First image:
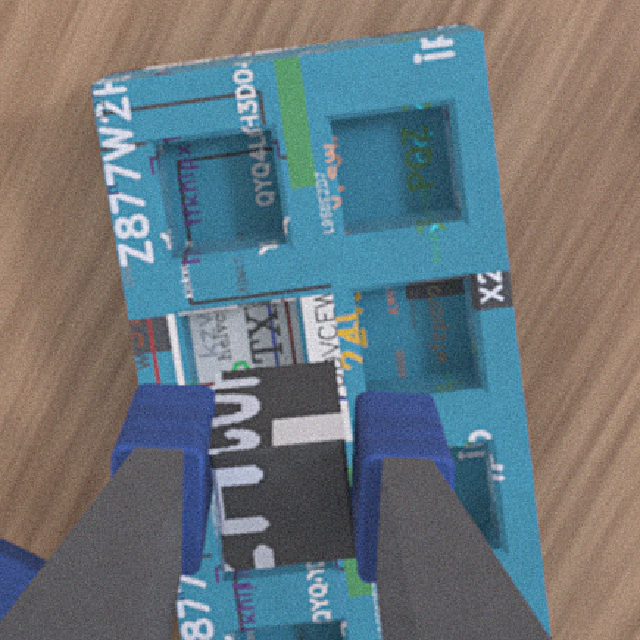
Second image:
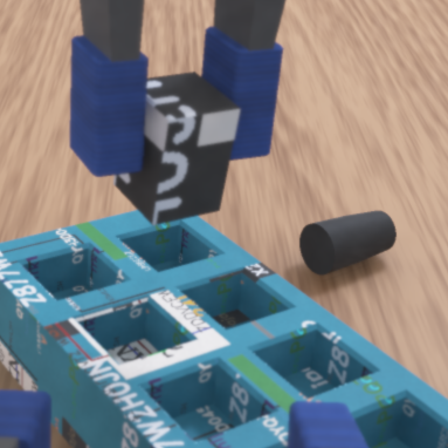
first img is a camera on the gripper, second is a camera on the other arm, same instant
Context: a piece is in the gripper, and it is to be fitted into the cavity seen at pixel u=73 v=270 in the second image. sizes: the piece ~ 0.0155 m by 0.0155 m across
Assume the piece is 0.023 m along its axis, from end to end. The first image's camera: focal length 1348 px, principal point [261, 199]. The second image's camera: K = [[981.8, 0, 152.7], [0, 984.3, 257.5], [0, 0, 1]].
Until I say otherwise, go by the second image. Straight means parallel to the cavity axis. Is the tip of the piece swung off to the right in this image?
No.
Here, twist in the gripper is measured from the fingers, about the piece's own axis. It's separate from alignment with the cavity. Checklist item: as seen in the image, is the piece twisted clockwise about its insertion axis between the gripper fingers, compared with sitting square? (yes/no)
No
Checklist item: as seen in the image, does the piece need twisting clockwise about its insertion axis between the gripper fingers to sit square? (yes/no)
Yes
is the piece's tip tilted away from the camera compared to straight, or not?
yes
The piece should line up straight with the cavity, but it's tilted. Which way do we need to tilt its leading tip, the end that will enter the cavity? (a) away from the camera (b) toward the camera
b
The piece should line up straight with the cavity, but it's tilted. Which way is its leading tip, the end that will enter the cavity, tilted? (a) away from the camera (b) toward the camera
a
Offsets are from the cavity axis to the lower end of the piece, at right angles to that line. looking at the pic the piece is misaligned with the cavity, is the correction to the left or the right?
to the left
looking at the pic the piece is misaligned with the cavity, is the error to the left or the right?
to the right
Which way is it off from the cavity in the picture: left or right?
Right
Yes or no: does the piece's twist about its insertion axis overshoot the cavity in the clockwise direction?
Yes
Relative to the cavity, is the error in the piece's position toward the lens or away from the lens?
Toward the lens
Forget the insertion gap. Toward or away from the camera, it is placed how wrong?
Too much toward the camera
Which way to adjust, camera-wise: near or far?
Far.
